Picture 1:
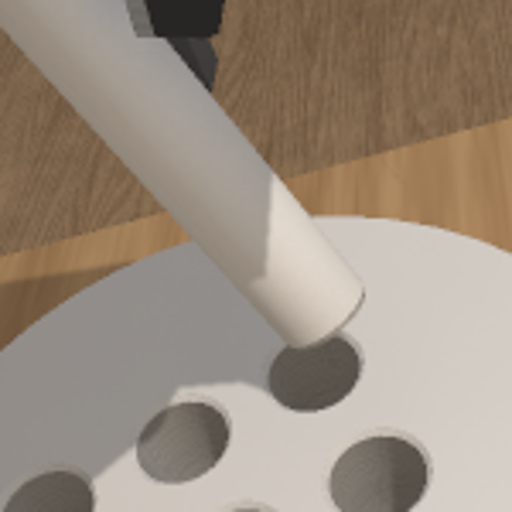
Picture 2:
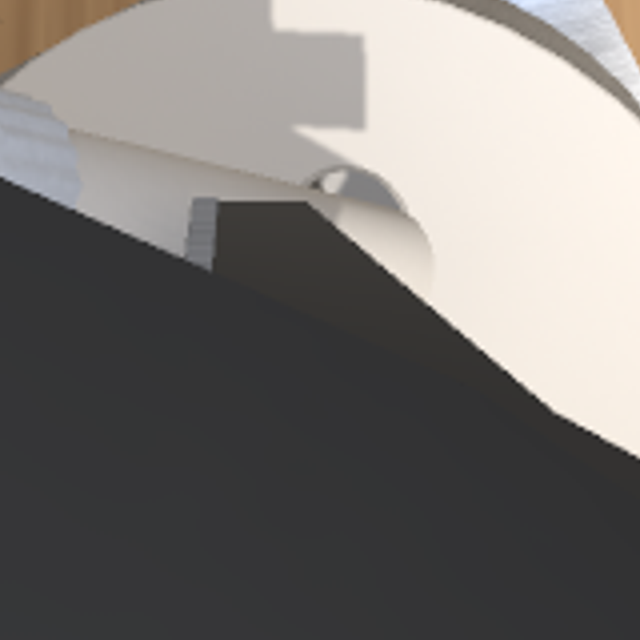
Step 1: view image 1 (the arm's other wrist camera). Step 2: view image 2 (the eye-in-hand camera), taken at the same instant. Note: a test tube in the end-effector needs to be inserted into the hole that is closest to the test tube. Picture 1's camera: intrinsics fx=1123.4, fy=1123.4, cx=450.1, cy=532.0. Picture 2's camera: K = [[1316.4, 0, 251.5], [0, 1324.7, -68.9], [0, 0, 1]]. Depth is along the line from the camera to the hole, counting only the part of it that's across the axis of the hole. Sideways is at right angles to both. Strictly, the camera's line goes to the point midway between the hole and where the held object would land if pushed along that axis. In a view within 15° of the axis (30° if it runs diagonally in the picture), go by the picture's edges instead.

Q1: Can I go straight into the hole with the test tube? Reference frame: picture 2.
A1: No. Tilt the test tube's tail end 26° right and 17° down in the image, pivoting on its tip. Shift the test tube 5 mm left and 1 mm up in the image. Then push it straight in.
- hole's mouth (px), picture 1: [312, 368]
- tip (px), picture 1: [329, 318]
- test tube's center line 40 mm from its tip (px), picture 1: [103, 54]
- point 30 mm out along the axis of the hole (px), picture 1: [245, 216]
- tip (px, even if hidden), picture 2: [385, 269]
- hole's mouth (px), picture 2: [346, 230]
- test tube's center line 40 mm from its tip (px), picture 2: [140, 226]
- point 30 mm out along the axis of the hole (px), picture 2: [309, 307]
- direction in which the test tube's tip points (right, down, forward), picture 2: [0.58, 0.28, 0.76]
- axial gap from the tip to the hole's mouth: 12 mm
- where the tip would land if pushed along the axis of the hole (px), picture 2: [394, 241]
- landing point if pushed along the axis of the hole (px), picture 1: [350, 370]
